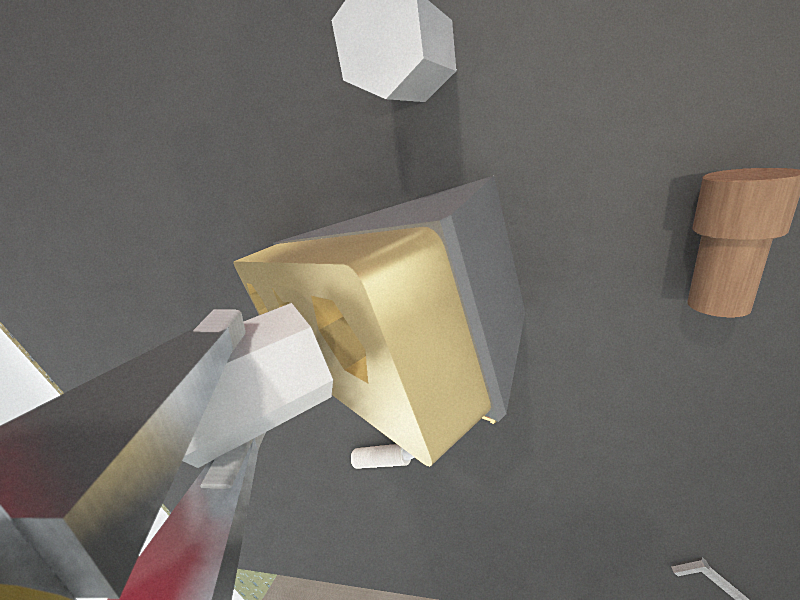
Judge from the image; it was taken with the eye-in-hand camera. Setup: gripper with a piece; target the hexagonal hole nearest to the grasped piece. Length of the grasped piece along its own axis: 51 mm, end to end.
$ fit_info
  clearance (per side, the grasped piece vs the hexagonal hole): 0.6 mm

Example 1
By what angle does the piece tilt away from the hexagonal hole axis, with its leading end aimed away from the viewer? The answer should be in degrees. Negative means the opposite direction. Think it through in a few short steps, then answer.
If it were straight, the piece would be seen about 77° from end-on
It's seen about 81° from end-on
Its back end leans 81 - 77 = 4° away from the viewer, so its leading end points toward the viewer
Final answer: -4

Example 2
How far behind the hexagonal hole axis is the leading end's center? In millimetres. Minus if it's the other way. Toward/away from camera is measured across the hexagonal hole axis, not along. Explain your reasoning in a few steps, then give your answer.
Leading end at (311, 350), hexagonal hole at (339, 338)
Gap along the axis ≈ 10.6 mm
Pushed straight in, it lands at (334, 337)
Its miss has a component of 3.8 px away from the viewer
Scale that way ≈ 0.73 px/mm
Offset = 3.8 / 0.73 = 5.2 mm
Final answer: 5.2

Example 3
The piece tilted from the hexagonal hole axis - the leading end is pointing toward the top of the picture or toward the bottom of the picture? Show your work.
Leading end at (311, 350)
30 mm back along its center line: (234, 386)
If it were straight, that would be at (238, 393)
The difference has a component of 8.6 px toward the top of the picture
At about 2.76 px/mm, that's 8.6 / 2.76 = 3.1 mm
Its back end leans asin(3.1 / 30) = 6° that way, so its leading end points toward the bottom of the picture
Final answer: Down

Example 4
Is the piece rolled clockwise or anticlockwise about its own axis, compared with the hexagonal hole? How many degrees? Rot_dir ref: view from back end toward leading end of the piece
Clockwise, 18°
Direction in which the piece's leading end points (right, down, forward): [0.83, -0.37, 0.43]
